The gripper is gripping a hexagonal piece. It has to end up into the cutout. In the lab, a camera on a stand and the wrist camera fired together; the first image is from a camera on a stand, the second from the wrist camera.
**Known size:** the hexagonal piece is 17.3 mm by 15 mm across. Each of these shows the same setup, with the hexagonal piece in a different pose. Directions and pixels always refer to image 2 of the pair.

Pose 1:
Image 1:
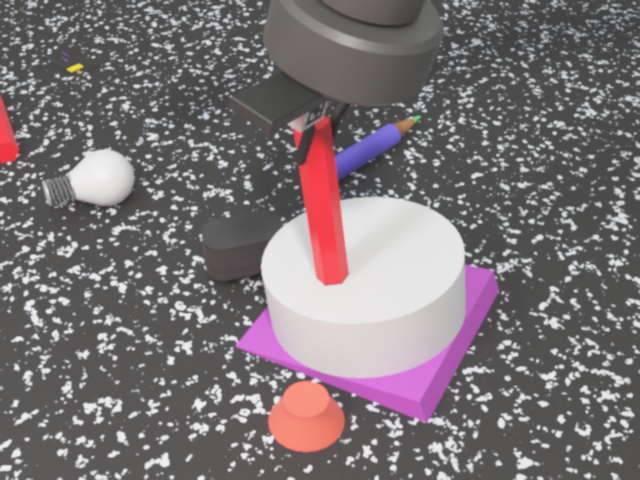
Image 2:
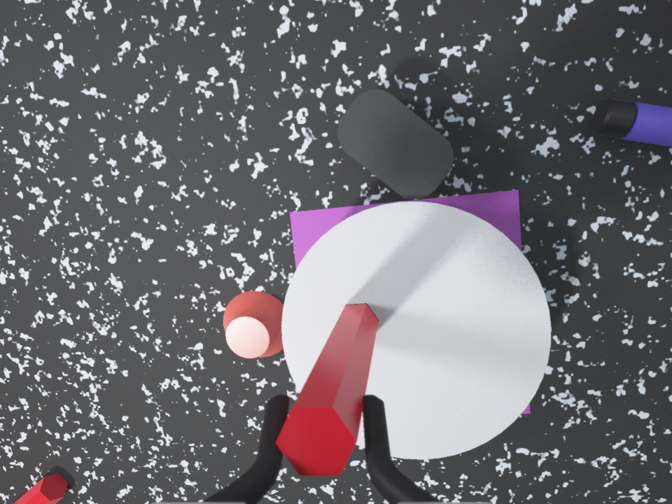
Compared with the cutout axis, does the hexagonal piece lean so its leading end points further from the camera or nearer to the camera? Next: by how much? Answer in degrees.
0.0°
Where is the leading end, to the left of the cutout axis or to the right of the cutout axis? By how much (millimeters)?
Left, 0.1 mm
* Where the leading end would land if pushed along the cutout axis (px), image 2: [357, 321]

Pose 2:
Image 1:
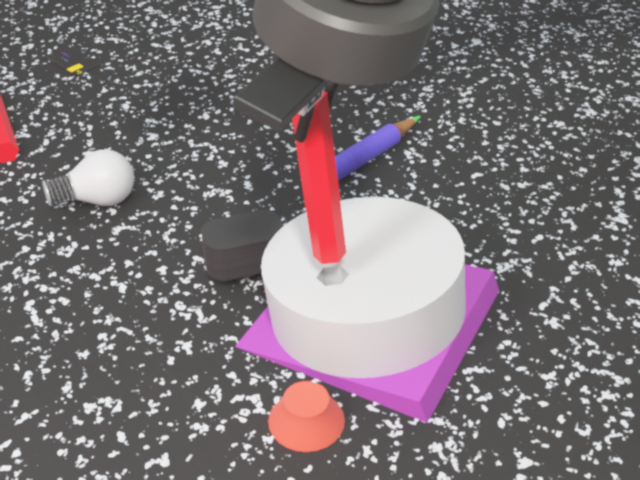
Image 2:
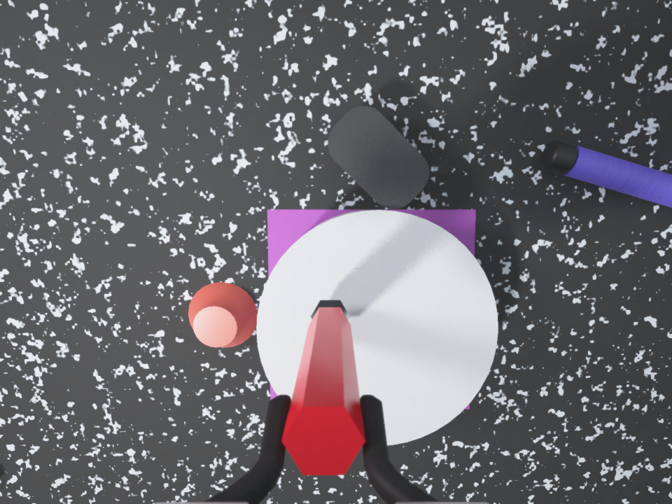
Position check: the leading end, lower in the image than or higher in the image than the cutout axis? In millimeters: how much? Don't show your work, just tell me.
0.0 mm
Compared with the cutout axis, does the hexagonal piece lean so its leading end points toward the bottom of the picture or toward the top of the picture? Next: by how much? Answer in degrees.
0.0°
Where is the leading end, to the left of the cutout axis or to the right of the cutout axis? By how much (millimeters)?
0.0 mm
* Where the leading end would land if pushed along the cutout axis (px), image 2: [330, 316]

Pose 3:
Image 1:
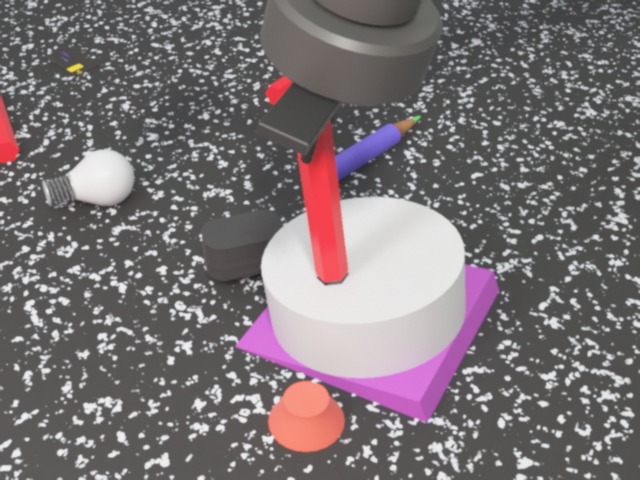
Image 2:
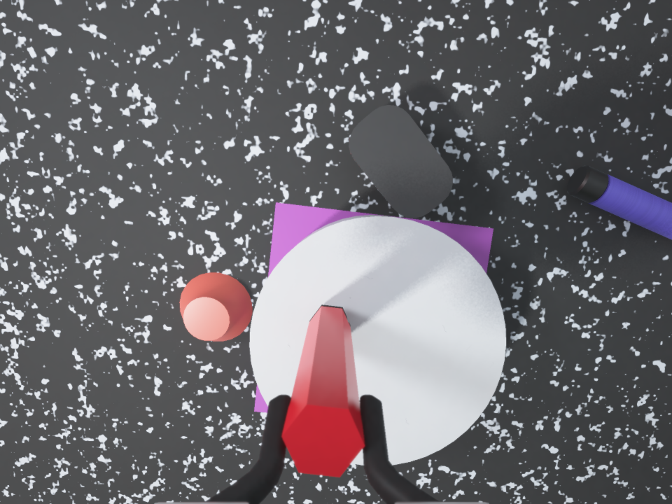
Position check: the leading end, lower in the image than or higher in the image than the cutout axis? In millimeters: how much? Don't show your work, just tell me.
Higher, 0.1 mm
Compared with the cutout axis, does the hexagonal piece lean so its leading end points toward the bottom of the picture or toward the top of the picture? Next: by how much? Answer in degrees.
0.0°
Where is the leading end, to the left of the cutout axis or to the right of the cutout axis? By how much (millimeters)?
Left, 0.1 mm
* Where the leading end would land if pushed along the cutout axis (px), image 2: [329, 323]

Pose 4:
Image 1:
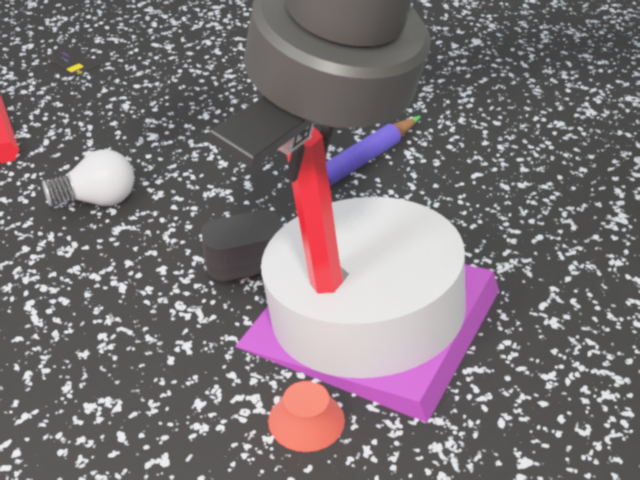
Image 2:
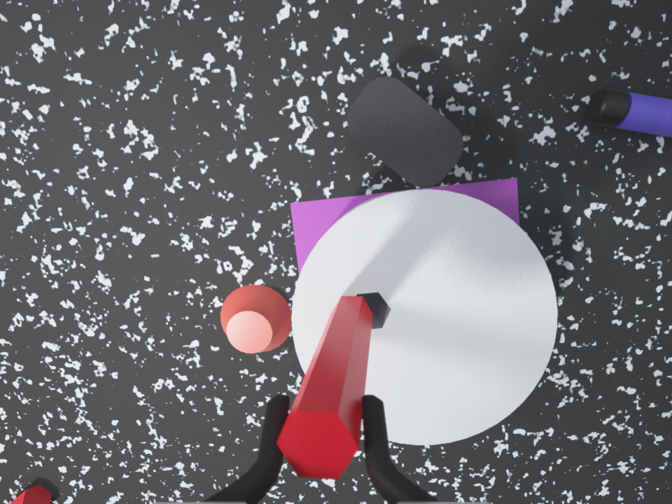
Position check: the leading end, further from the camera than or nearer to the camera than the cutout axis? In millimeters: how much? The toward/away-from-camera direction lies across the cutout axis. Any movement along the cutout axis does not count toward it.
Further, 0.9 mm
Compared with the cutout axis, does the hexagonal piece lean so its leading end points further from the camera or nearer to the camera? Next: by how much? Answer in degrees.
Nearer, 2.0°
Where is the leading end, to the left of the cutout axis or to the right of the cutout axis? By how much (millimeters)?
Left, 7.3 mm
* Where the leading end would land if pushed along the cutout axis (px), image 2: [351, 313]
